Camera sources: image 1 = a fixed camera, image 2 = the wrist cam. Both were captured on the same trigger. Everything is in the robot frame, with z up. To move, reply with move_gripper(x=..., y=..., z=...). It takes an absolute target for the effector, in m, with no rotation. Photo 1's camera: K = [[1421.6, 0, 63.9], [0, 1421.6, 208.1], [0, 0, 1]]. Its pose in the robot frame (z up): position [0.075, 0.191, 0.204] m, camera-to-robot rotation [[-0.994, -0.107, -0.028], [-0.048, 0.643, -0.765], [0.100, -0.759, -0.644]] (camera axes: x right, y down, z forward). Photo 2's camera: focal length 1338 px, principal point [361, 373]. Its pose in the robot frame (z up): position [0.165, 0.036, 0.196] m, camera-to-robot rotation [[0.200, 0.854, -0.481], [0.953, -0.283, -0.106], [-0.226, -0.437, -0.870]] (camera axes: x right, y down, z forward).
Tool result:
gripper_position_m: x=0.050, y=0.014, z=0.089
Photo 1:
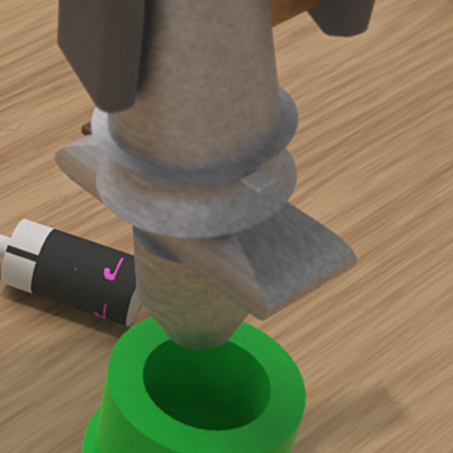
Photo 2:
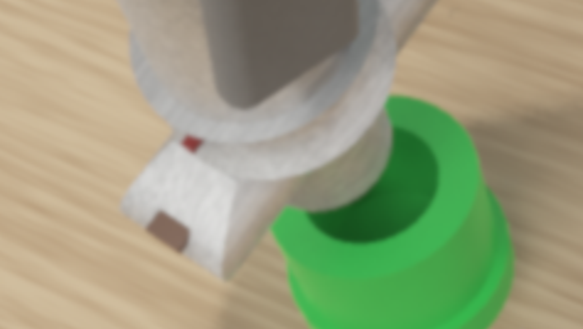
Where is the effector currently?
x=0.050, y=0.014, z=0.089
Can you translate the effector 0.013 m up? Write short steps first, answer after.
Now at x=0.050, y=0.014, z=0.089
Move by x=0.000, y=0.000, z=0.013
x: 0.050 + 0.000 = 0.050
y: 0.014 + 0.000 = 0.014
z: 0.089 + 0.013 = 0.102
=> move_gripper(x=0.050, y=0.014, z=0.102)
